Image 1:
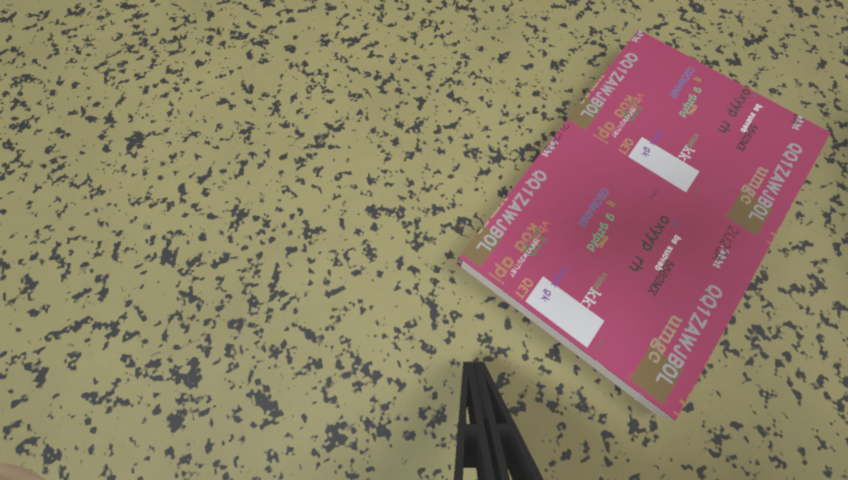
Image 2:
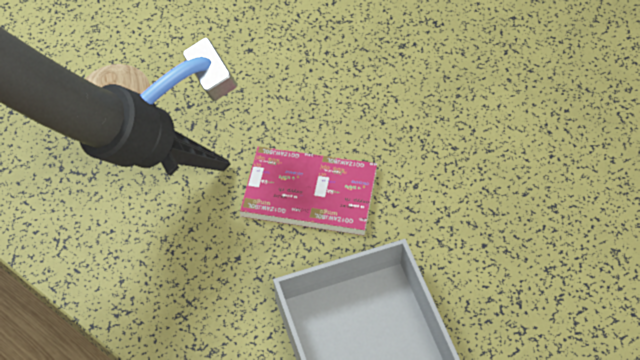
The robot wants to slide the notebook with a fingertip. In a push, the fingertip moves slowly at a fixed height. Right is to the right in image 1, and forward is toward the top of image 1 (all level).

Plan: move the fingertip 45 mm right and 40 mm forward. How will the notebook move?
It slides along with almost no turn.

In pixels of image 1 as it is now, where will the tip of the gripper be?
(591, 260)

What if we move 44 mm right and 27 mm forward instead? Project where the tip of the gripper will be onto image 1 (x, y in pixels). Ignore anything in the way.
(593, 295)

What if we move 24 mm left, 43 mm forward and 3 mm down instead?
(404, 254)
